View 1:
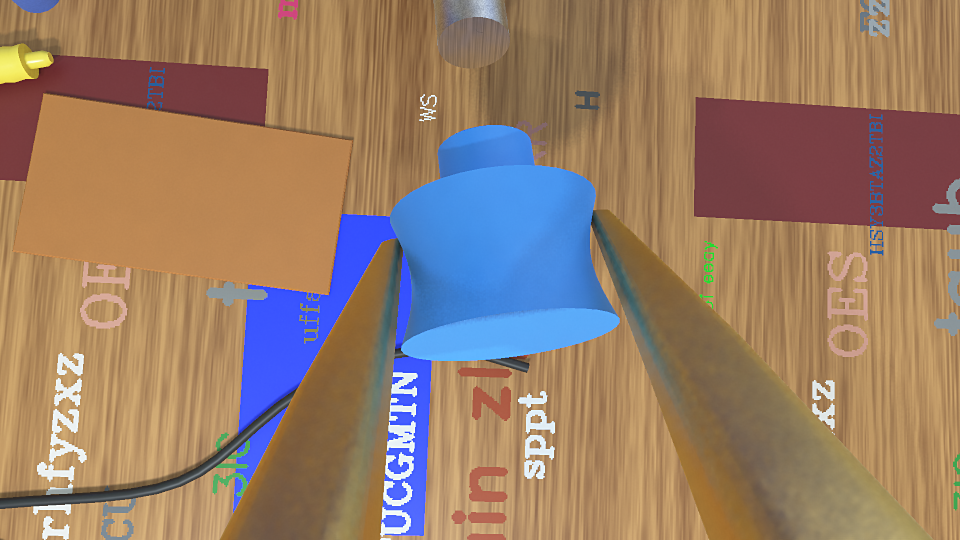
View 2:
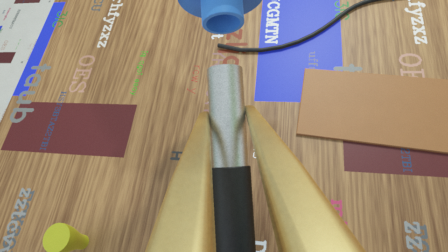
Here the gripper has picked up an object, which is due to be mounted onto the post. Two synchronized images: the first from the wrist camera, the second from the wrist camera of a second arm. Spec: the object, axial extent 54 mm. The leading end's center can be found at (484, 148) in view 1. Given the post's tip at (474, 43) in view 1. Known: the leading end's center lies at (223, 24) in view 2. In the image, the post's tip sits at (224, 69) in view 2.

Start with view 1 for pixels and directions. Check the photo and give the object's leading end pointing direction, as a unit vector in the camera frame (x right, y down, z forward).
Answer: [-0.12, -0.95, 0.30]

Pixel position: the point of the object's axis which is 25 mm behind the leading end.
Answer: (495, 231)

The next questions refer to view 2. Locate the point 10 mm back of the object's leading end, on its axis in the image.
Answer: (222, 9)

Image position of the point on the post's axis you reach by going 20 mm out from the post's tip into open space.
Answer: (222, 36)

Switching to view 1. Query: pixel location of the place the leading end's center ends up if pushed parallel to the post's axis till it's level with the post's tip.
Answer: (473, 61)

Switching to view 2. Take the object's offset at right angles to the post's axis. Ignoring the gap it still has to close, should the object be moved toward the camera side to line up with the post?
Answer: Yes

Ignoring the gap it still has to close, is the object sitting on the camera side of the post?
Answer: No

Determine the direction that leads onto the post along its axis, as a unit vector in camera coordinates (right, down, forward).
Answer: [0.06, 0.99, -0.11]

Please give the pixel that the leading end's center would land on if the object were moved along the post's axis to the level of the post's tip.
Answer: (226, 72)

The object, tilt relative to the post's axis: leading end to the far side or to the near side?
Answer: Near side

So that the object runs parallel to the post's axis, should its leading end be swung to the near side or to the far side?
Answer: Far side

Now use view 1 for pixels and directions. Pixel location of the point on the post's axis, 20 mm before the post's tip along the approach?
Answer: (480, 100)

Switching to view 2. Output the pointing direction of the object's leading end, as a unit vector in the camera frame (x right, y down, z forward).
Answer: [0.07, 0.98, -0.21]
